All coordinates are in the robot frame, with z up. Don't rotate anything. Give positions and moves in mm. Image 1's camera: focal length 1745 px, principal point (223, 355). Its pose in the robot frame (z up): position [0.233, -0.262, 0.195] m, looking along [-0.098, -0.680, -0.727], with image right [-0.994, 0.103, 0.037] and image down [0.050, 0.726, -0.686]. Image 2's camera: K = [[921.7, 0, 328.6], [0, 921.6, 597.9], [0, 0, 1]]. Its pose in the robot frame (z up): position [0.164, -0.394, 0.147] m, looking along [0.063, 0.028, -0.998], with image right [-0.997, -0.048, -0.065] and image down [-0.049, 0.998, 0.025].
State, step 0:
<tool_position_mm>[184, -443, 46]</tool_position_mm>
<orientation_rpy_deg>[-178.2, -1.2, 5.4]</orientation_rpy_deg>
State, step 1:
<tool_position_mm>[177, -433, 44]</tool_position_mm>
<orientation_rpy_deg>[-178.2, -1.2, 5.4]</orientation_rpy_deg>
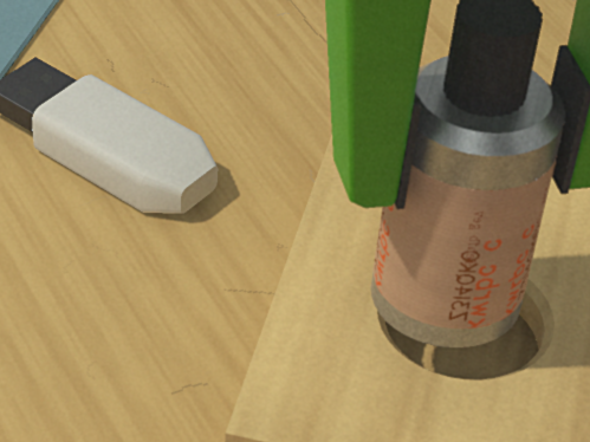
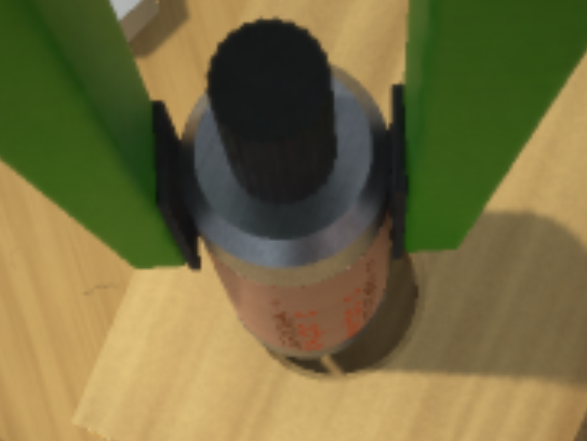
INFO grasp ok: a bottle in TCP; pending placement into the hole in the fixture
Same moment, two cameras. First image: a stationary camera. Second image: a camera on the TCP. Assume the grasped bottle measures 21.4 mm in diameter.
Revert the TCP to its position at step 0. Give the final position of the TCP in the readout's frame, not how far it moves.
[184, -443, 46]
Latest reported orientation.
[-178.2, -1.2, 5.4]
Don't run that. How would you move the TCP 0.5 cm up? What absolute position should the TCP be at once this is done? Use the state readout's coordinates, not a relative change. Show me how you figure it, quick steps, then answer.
Now at [177, -433, 44]
Move by [0, 0, 5]
x: 177 + 0 = 177
y: -433 + 0 = -433
z: 44 + 5 = 49
So: [177, -433, 49]
